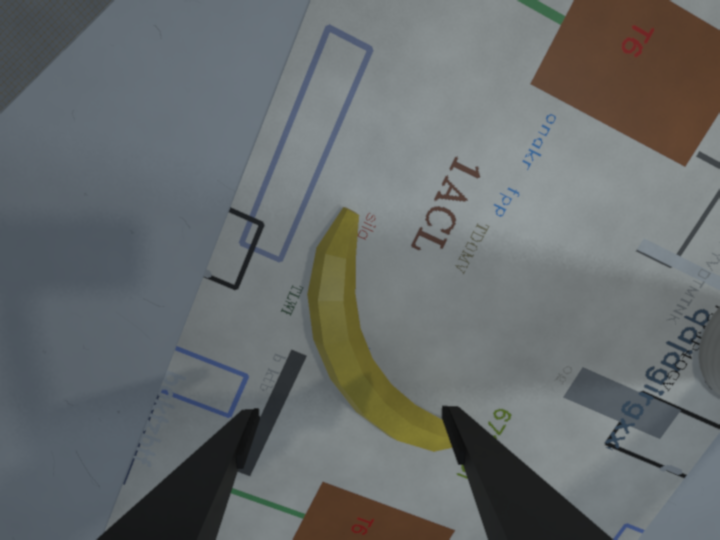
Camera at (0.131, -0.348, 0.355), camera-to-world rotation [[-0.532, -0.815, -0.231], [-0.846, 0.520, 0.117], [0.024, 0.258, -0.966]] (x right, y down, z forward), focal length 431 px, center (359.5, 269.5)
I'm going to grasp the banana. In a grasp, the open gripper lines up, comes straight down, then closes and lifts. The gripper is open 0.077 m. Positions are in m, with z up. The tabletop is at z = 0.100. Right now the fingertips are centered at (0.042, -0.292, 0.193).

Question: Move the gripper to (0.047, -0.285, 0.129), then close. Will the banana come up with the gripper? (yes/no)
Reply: no

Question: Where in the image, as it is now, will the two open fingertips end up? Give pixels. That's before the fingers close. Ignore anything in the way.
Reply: (267, 345) and (403, 344)

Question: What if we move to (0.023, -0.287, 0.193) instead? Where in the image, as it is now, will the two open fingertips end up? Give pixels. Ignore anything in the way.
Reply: (276, 449) and (453, 446)

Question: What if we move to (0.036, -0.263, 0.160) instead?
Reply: (233, 410) and (384, 408)
